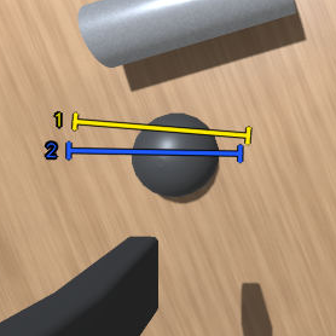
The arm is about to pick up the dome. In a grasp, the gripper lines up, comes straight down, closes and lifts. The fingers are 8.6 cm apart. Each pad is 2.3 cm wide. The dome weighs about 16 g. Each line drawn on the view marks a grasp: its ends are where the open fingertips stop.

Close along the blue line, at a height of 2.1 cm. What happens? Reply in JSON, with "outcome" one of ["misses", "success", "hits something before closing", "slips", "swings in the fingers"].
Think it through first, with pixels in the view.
Open fingertips: (68, 150) and (240, 153)
Way in: clear.
The fingers overlap it by 0.2 cm from their tips.
They meet a corner or a slope.
That's too steep for friction to hold.
Answer: {"outcome": "slips"}
